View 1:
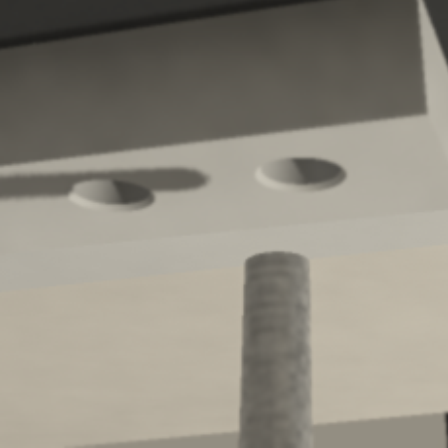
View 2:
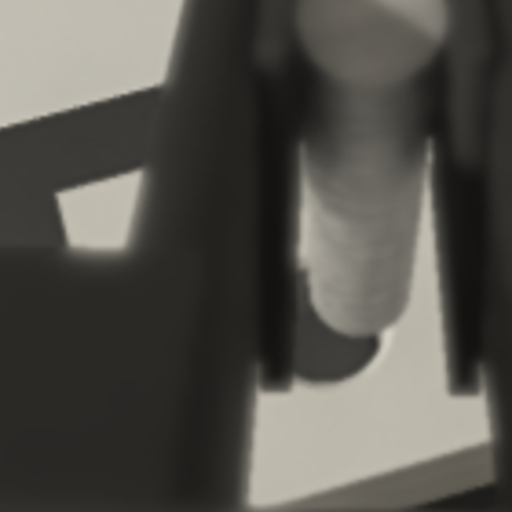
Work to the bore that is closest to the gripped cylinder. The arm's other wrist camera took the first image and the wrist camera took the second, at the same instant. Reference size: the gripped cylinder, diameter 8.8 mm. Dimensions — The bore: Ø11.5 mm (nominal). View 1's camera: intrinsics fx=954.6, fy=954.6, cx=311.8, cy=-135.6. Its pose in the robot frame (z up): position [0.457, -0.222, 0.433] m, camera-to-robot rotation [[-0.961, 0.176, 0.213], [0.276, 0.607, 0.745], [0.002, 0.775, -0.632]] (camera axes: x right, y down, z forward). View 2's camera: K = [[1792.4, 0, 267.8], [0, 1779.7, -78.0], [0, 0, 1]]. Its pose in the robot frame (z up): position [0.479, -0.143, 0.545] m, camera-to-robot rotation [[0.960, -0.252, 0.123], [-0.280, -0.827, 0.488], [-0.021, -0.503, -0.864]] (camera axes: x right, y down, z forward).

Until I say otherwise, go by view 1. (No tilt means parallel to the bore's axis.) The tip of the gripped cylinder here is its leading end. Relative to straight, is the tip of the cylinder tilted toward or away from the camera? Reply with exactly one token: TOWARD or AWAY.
AWAY
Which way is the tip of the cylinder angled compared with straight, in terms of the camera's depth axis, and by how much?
Away from the camera, 3°
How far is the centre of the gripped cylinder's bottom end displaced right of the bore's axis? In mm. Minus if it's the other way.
-3
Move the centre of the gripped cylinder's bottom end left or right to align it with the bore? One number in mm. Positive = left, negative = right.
-3
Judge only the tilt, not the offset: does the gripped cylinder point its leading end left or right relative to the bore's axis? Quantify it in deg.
1° left
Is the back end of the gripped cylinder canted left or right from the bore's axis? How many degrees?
1° right
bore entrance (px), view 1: [300, 175]
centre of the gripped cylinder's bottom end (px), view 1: [277, 263]
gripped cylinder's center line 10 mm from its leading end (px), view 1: [276, 344]
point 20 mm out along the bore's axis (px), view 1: [299, 326]
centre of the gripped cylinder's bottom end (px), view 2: [360, 286]
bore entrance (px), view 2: [324, 320]
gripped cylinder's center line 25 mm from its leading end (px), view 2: [363, 195]
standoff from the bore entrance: 12 mm
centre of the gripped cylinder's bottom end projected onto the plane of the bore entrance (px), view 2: [357, 329]
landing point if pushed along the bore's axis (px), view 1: [279, 172]
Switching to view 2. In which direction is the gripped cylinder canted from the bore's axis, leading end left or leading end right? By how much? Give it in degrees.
1° right
